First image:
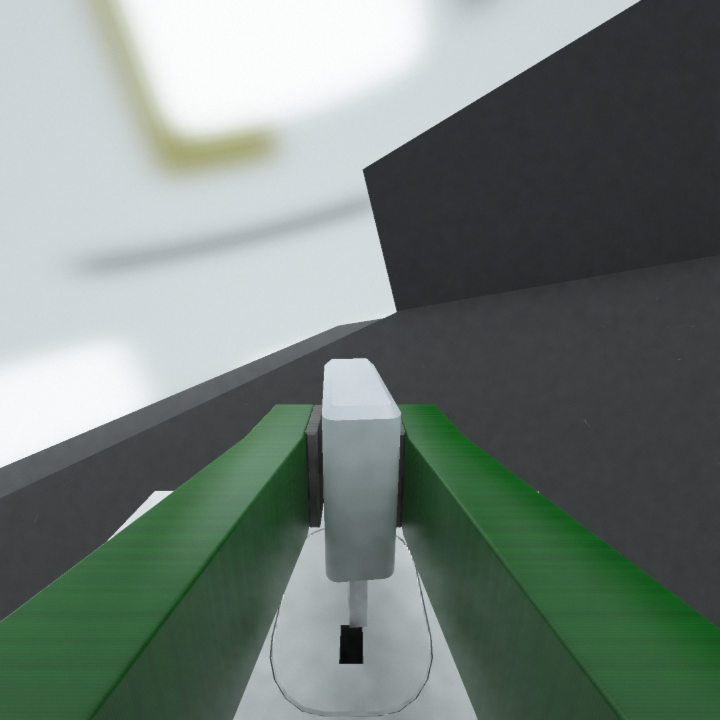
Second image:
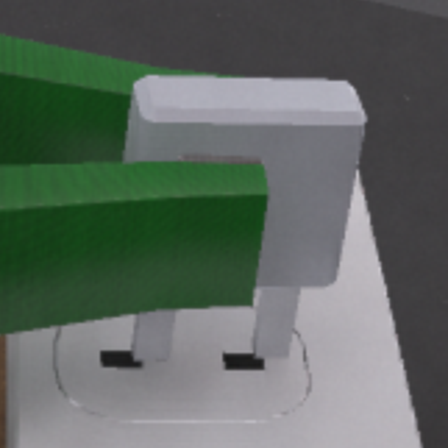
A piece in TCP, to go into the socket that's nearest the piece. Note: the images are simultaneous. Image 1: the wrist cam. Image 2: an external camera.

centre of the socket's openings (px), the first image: [352, 594]
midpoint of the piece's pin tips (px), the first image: [353, 572]
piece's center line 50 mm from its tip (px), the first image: [354, 400]
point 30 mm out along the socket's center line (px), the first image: [351, 495]
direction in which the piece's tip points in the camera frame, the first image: [-0.01, 0.97, 0.23]
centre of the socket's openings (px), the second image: [183, 360]
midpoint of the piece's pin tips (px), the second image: [210, 354]
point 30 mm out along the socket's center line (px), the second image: [201, 223]
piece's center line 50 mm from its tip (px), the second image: [247, 122]
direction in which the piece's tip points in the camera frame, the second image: [-0.22, 0.88, 0.43]
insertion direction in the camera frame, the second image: [-0.20, 0.88, 0.43]
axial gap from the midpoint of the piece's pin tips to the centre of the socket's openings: 1.8 mm
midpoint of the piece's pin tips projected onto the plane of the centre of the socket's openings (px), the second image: [209, 361]
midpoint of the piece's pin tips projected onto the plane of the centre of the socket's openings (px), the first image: [353, 577]
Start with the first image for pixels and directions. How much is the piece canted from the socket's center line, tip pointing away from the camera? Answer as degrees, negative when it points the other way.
-1
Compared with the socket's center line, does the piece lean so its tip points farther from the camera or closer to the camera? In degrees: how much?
closer, 1 degree
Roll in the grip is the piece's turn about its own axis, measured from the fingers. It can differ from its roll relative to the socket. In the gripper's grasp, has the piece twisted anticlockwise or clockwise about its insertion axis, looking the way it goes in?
Anticlockwise
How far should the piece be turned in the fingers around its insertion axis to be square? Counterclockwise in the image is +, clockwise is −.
-5°
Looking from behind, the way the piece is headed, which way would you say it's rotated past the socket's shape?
Counterclockwise.
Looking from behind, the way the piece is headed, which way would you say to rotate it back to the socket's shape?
Clockwise.
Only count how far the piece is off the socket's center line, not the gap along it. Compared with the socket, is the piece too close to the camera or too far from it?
Too far
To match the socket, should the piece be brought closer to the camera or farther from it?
Closer
